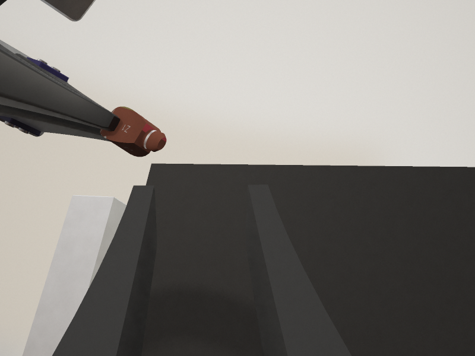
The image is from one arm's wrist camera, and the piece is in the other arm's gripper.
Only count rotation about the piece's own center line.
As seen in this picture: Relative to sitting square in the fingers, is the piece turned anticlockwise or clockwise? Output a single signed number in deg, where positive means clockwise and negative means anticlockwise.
6
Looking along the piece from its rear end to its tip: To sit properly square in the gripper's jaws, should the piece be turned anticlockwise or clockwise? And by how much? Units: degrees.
Clockwise, 6°
